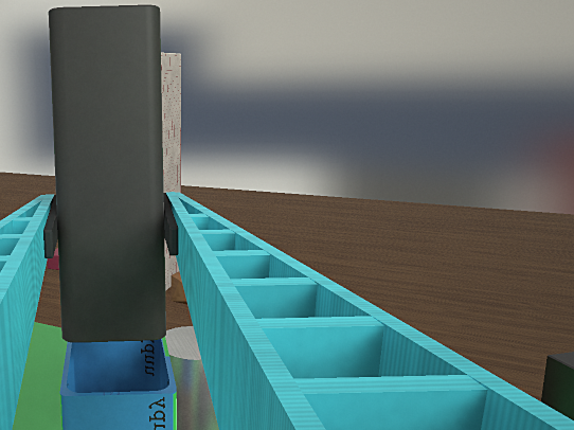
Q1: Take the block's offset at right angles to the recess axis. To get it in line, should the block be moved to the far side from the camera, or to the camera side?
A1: To the far side from the camera, 3.3 mm.

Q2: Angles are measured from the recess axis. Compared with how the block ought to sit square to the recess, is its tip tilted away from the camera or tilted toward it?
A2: Toward it

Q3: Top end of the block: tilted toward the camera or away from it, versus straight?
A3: Away

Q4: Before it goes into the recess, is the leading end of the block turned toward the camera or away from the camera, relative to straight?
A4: toward

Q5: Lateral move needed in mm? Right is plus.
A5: 0.6 mm

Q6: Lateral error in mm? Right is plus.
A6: -0.6 mm

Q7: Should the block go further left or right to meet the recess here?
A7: right
